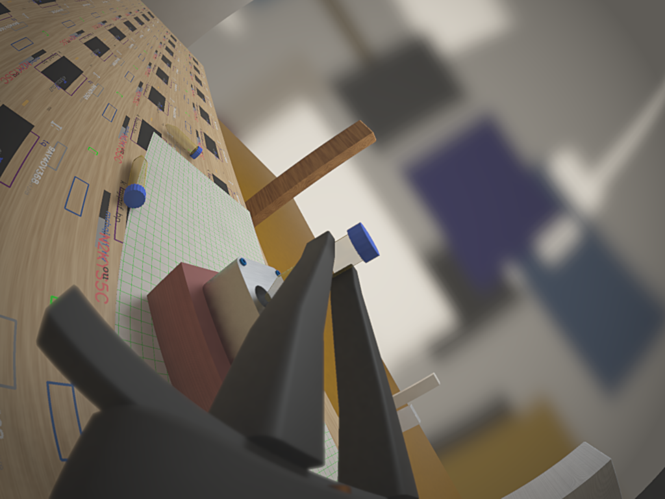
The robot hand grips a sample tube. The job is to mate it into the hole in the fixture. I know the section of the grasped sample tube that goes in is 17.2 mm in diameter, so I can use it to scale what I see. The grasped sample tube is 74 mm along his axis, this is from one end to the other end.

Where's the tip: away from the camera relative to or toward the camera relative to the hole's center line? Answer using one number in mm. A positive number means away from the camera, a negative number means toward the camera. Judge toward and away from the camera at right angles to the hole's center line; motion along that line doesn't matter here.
1.7

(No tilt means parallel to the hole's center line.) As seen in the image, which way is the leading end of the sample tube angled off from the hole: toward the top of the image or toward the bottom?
top

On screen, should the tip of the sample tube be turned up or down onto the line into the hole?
down

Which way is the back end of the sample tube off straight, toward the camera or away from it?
Toward the camera, by 5°.
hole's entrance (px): (264, 297)
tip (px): (267, 298)
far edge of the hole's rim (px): (269, 294)
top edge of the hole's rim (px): (256, 285)
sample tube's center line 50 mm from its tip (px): (333, 260)
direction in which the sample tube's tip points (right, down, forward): [-0.84, 0.50, 0.22]
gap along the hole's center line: 0.4 mm
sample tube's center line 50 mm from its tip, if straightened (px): (332, 254)
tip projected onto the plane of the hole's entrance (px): (266, 298)
